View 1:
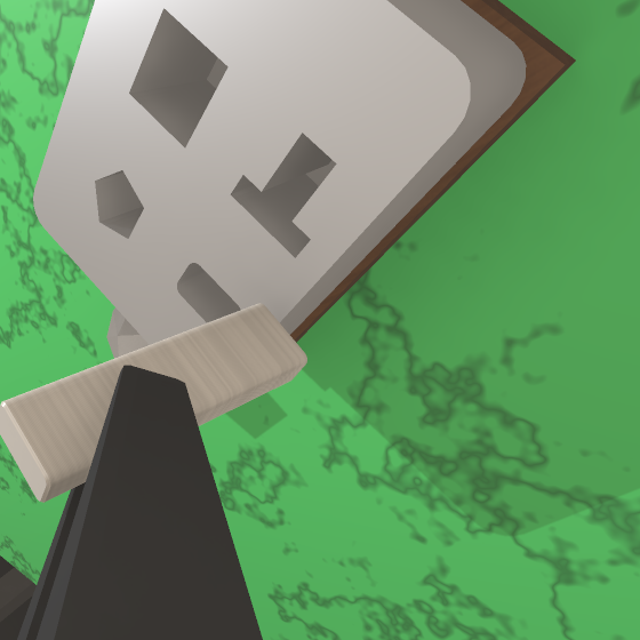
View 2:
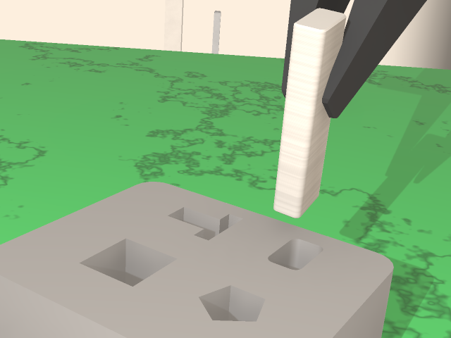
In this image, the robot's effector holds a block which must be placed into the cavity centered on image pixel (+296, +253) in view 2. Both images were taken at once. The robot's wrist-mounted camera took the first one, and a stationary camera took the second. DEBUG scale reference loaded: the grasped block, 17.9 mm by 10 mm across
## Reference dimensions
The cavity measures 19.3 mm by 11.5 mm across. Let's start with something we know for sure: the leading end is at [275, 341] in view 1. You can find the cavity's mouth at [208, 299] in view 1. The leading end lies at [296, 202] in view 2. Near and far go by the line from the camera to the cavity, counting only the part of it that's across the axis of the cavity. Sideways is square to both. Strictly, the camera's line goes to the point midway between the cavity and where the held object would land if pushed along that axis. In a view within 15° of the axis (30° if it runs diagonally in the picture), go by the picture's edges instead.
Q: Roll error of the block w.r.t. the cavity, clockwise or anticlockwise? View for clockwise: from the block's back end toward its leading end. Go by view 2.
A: anticlockwise
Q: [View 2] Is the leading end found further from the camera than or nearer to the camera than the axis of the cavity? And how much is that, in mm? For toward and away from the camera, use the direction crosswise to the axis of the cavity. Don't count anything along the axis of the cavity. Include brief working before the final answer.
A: View 2: leading end at [296, 202], cavity at [296, 253]
View 1: leading end at [275, 341], cavity at [208, 299]
Let g be the gap along the axis, d the offset away from view 2's camera, and s the offset to the right in view 2
s ≈ -1.8 mm
In view 2 it looks 17.2 mm out along the axis: 0.88 g + 0.47 d = 17.2
In view 1 it looks -8.8 mm out along the axis: 0.66 g - 0.52 d + 0.54 s = -8.8
Solving: g = 6.9 mm, d = 23.8 mm
Answer: 23.8 mm further
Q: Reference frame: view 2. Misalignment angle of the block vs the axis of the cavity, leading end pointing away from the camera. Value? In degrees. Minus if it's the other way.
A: +11
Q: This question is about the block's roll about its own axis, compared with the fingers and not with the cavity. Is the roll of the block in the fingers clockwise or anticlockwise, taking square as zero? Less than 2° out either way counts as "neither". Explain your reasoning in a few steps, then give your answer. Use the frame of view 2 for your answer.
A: Across its leading end, its midline runs from [284, 198] to [308, 207]
Square in the fingers, that would run from [284, 198] to [308, 207]
So it's rolled about 0°
Answer: neither
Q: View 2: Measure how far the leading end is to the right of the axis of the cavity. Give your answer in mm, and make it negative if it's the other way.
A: -1.8
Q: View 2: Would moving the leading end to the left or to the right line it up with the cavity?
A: right
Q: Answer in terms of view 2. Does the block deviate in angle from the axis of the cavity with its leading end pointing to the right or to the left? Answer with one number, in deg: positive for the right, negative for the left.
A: -1
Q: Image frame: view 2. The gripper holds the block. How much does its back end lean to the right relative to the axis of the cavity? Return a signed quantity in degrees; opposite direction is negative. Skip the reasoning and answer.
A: +1
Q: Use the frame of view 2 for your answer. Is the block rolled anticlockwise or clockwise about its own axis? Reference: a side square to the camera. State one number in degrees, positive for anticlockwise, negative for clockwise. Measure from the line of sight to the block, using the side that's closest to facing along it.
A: -21
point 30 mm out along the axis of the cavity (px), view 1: [130, 343]
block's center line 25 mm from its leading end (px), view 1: [193, 377]
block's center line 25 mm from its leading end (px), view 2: [304, 139]
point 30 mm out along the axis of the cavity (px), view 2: [306, 164]
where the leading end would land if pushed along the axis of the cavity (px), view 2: [294, 220]
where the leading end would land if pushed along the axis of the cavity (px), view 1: [290, 330]
